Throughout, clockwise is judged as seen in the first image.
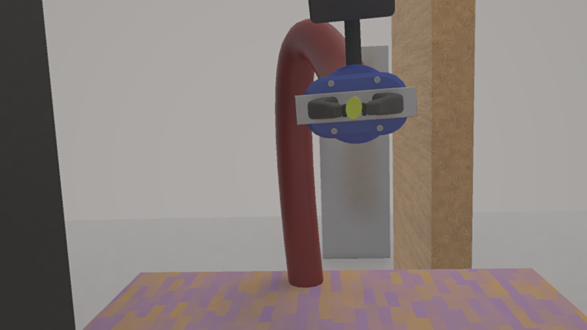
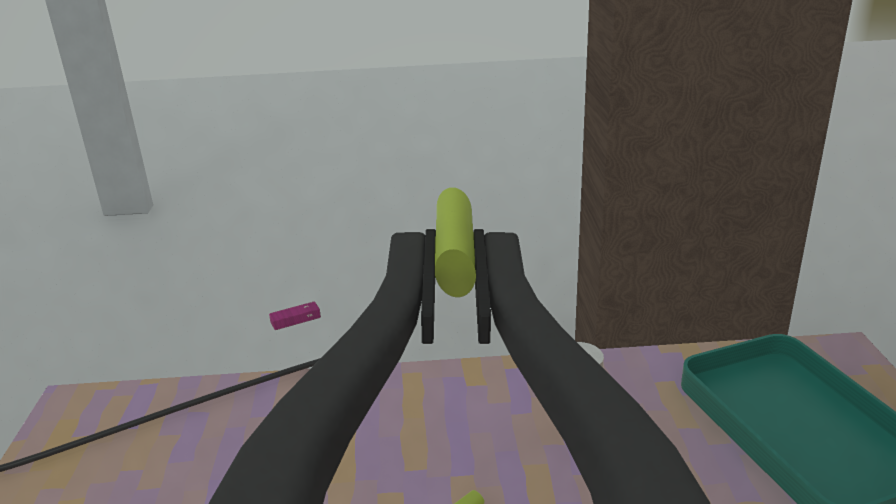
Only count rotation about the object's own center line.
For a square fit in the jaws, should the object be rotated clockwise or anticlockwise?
anticlockwise
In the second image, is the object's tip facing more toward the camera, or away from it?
away
